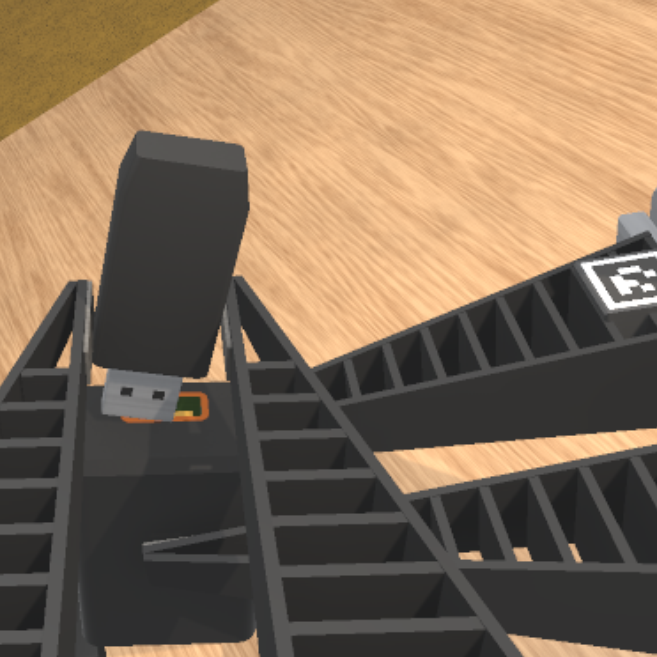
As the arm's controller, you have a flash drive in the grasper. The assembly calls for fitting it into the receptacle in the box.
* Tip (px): [137, 410]
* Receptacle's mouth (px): [164, 407]
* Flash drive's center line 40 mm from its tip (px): [179, 207]
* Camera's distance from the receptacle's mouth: 18.0 cm
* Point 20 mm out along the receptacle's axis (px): [162, 312]
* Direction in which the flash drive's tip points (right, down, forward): [-0.16, 0.81, 0.57]
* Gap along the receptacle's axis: 1 mm
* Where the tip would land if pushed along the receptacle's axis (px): [137, 415]

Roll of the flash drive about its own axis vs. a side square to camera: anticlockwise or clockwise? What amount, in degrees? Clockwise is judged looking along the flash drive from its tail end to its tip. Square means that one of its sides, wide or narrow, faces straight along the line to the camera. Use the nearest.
Anticlockwise, 8°

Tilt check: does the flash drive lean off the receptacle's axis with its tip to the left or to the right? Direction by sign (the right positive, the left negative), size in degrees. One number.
-11

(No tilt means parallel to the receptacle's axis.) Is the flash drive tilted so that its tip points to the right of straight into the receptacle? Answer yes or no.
no

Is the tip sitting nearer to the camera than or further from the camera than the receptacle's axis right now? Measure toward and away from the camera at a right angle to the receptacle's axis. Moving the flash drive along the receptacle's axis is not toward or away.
Nearer

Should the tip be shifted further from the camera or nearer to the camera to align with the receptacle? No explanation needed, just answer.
Further
